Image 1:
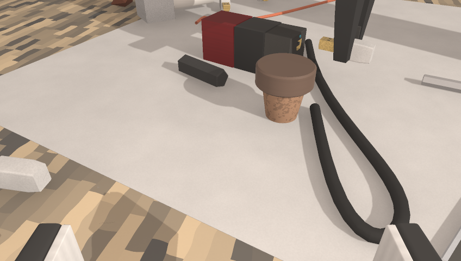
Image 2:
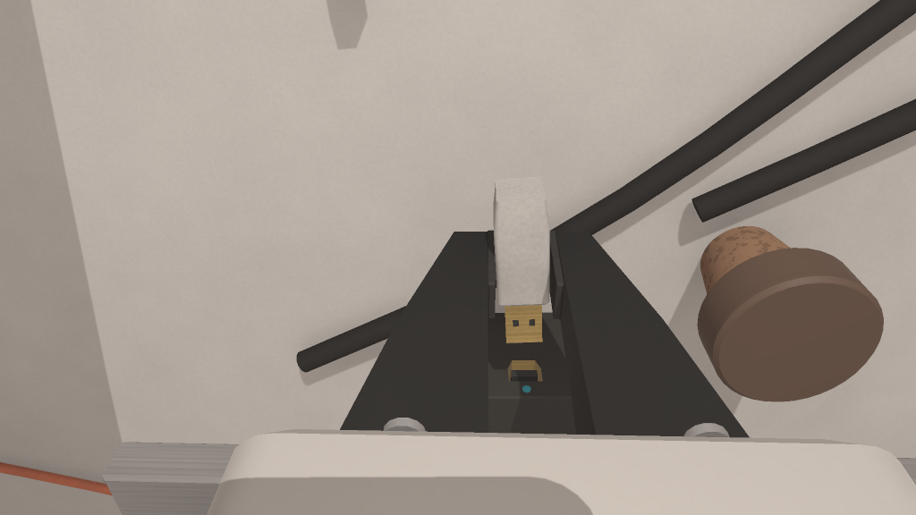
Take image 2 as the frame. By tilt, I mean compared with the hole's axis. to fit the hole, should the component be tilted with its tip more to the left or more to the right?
left

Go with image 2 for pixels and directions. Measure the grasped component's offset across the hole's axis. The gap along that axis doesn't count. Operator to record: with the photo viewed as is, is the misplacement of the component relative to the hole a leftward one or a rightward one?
Leftward

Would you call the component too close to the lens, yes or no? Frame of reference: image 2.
Yes

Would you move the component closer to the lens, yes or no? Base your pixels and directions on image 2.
No
